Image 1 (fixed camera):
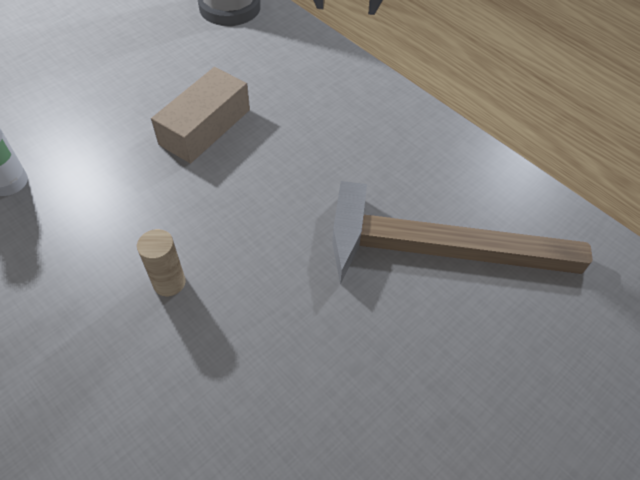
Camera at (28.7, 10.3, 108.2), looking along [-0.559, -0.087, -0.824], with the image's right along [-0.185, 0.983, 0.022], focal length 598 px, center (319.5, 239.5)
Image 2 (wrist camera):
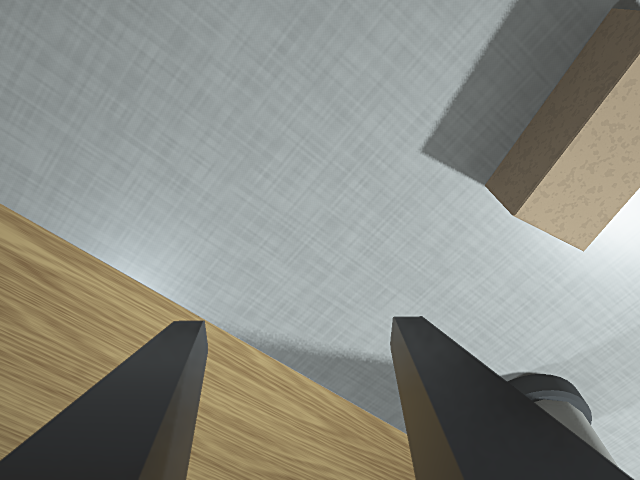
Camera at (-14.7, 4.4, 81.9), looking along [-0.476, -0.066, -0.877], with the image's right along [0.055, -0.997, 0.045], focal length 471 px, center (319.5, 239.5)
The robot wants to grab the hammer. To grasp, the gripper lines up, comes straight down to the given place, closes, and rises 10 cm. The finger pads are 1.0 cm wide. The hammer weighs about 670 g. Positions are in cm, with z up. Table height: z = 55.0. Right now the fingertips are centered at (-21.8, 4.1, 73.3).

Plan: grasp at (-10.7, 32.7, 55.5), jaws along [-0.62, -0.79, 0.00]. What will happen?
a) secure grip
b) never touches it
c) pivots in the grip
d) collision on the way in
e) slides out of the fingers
e
